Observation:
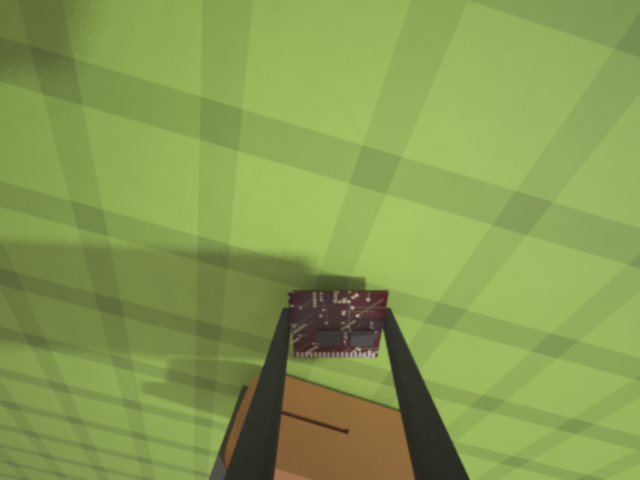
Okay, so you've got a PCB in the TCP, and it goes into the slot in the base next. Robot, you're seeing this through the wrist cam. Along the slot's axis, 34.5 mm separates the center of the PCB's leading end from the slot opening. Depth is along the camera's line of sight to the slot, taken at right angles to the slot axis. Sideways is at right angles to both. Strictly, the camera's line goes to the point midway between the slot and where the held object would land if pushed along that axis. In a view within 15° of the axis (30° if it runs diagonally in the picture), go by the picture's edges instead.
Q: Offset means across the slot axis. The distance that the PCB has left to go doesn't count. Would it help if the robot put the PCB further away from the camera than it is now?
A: No
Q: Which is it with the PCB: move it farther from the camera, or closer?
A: Move it closer to the camera, 10 mm.
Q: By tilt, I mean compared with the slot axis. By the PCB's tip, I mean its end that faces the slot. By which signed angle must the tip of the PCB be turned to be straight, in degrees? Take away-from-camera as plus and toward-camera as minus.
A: -12.3°
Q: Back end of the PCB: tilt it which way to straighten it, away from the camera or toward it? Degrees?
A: Away from the camera, 12.3°
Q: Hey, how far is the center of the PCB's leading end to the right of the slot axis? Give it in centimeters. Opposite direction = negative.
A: -0.8
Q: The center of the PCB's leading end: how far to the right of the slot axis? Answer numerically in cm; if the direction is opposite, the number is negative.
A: -0.8
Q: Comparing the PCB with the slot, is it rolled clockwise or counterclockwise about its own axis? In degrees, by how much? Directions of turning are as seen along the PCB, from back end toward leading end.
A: 5.9° counterclockwise
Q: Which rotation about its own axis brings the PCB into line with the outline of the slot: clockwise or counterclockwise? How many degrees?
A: 5.9° clockwise
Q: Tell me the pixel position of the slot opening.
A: (311, 420)
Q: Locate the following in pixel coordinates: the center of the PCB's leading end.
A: (335, 356)
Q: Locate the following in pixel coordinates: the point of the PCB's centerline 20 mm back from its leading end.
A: (336, 327)
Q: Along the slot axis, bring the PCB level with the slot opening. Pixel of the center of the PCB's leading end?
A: (310, 393)
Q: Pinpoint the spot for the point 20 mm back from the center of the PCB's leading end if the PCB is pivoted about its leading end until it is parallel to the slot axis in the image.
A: (353, 329)
